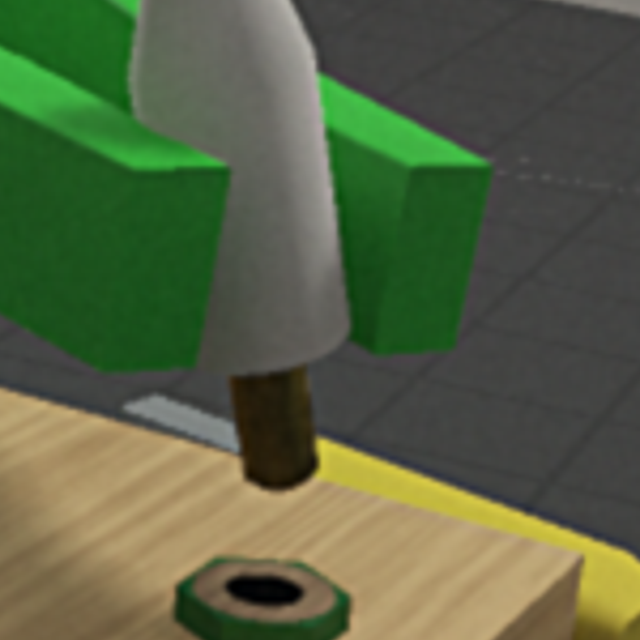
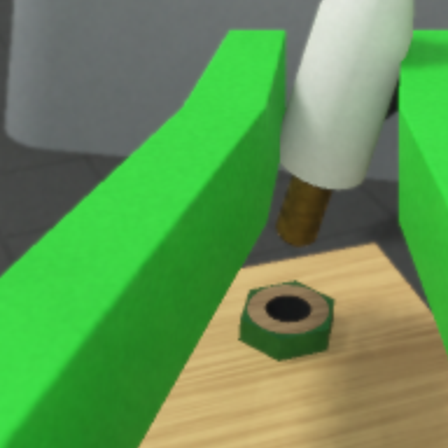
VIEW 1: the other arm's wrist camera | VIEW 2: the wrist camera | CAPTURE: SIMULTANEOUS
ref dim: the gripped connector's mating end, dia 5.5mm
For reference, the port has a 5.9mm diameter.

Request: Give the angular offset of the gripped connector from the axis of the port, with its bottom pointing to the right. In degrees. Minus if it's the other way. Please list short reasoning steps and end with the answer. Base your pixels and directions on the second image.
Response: Bottom at (294, 236)
30 mm back along its center line: (366, 20)
If it were straight, that would be at (312, 2)
The difference has a component of 54.5 px to the right
At about 8.01 px/mm, that's 54.5 / 8.01 = 6.8 mm
Its rear end leans asin(6.8 / 30) = 13° that way, so its bottom points to the left
=> -13
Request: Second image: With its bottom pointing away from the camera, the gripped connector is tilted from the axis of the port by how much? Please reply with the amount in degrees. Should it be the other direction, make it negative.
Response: 5
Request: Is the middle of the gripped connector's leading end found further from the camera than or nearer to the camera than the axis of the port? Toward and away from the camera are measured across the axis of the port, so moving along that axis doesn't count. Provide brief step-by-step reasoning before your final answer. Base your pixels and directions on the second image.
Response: The second image: bottom at (294, 236), port at (288, 308)
The first image: bottom at (282, 479), port at (264, 590)
Let g be the gap along the axis, d the offset away from the second image's camera, and s the offset to the right in the second image
s ≈ 0.0 mm
In the second image it looks 8.0 mm out along the axis: 0.86 g + 0.52 d = 8.0
In the first image it looks 7.9 mm out along the axis: 0.91 g - 0.31 d - 0.28 s = 7.9
Solving: g = 8.9 mm, d = 0.7 mm
=> further
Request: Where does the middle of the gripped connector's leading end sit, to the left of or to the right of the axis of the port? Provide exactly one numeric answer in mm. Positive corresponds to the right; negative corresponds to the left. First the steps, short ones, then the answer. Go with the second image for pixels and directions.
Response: Bottom at (294, 236), port at (288, 308)
Gap along the axis ≈ 8.9 mm
Pushed straight in, it lands at (288, 305)
Its miss has a component of 0.3 px to the right
Scale that way ≈ 7.93 px/mm
Offset = 0.3 / 7.93 = 0.0 mm
=> 0.0
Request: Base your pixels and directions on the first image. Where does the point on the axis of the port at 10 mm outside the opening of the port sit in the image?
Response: (278, 461)
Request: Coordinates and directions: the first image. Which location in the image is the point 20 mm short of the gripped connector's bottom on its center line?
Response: (243, 213)
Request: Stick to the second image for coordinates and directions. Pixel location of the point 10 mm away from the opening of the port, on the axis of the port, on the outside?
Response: (294, 230)
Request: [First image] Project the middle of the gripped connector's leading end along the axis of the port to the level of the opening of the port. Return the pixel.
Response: (270, 594)
